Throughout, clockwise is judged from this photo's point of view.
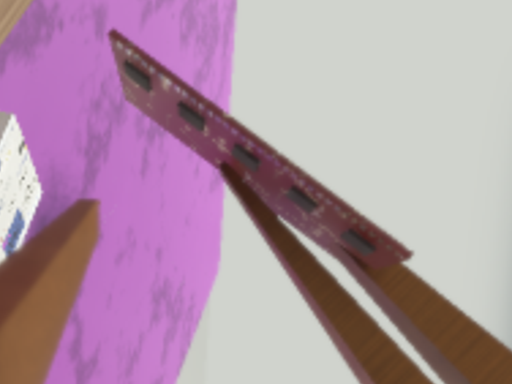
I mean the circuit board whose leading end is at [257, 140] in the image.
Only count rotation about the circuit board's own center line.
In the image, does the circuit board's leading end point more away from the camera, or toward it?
Toward
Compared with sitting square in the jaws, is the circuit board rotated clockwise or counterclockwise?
Counterclockwise
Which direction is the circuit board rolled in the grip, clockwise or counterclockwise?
Counterclockwise
